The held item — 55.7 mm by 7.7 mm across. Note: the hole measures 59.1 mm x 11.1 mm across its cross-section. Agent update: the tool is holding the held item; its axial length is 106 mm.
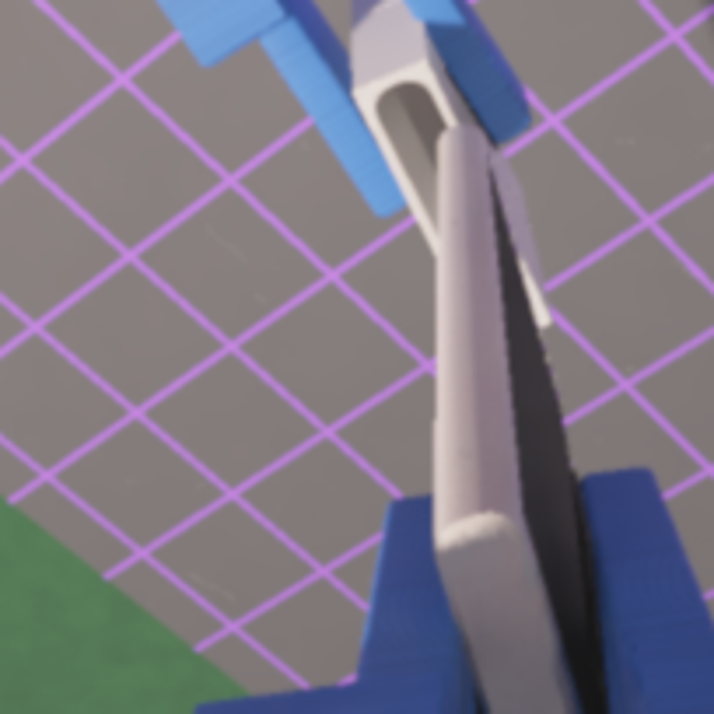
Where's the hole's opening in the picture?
(457, 212)
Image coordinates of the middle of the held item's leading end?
(501, 273)
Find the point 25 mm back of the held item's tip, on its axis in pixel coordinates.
(508, 345)
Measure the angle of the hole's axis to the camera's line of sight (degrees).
32
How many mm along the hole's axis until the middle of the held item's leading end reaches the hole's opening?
20.6 mm
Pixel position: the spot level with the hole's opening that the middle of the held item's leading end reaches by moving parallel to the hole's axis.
(488, 208)
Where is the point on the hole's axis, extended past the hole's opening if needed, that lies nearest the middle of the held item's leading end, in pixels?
(467, 277)
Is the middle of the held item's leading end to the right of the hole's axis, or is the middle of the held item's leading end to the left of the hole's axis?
right
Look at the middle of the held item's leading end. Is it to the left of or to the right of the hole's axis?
right
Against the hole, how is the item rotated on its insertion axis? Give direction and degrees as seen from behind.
Clockwise 8°
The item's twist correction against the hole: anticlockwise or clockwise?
The twist correction is anticlockwise.
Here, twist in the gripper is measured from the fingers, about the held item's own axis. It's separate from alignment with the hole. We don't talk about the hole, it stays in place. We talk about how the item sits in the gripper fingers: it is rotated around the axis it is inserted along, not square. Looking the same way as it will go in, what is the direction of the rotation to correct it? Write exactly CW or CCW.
CW
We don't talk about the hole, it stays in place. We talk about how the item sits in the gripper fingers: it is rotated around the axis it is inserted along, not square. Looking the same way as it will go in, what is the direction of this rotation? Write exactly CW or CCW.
CCW
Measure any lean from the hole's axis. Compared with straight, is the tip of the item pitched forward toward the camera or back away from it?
The tip is pitched back away from the camera.
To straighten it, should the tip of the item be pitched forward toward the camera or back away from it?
The tip should be pitched forward toward the camera.
